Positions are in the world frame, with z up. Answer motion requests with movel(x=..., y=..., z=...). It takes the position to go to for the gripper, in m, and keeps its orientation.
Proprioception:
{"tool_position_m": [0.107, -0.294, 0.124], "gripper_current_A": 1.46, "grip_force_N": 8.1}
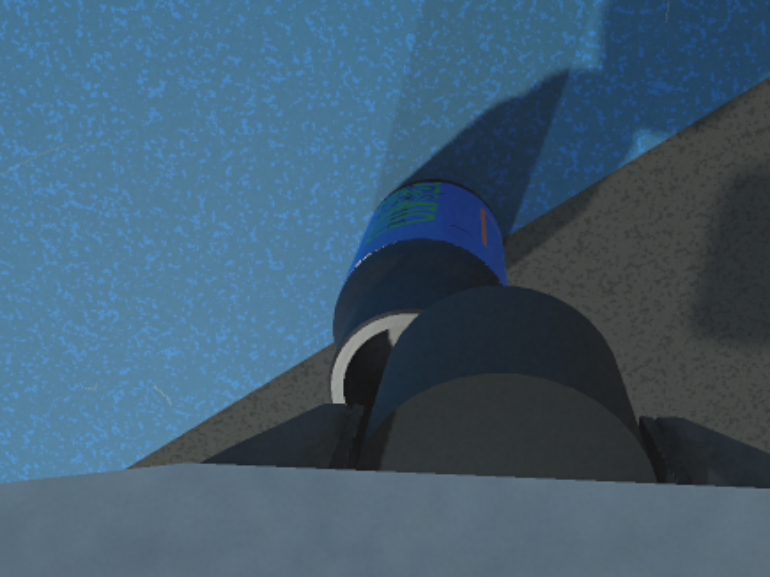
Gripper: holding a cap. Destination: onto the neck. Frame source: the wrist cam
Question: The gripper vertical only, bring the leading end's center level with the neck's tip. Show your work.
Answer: Now at [0.107, -0.294, 0.124]
Move by [0.000, 0.000, -0.018]
x: 0.107 + 0.000 = 0.107
y: -0.294 + 0.000 = -0.294
z: 0.124 - 0.018 = 0.106
Final answer: movel(x=0.107, y=-0.294, z=0.106)
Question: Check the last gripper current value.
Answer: 1.46 A
